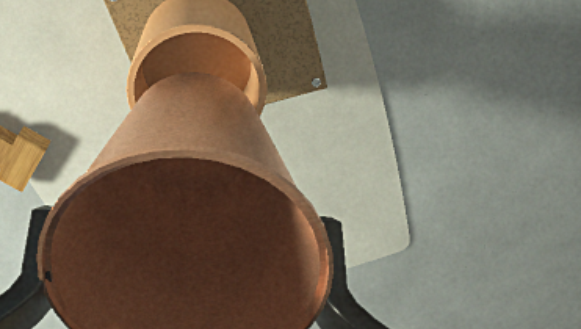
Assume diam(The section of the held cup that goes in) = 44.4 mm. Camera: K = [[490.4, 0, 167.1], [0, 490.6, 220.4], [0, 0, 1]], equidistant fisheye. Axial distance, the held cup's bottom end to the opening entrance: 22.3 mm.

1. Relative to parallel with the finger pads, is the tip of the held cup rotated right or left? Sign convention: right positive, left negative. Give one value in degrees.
1
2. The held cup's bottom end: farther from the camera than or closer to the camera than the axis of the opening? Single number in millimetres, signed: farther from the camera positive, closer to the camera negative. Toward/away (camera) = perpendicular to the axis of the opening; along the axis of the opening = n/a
6.3
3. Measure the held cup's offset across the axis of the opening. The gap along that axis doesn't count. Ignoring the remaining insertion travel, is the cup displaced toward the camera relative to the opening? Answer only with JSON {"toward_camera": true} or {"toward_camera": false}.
{"toward_camera": false}
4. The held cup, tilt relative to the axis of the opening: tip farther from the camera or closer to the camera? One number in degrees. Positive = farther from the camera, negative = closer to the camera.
3
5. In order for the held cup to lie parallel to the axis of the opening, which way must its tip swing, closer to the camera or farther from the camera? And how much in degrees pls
3° closer
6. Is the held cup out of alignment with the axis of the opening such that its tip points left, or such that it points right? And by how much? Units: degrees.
1° right
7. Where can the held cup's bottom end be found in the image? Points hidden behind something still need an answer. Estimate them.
(194, 135)
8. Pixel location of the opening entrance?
(196, 92)
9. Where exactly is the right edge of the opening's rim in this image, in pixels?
(259, 94)
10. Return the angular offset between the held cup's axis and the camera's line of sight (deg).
25
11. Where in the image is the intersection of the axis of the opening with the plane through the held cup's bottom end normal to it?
(196, 118)
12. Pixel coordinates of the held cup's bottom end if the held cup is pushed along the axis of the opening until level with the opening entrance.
(194, 107)
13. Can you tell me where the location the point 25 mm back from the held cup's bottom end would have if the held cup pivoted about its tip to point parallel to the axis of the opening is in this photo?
(193, 174)
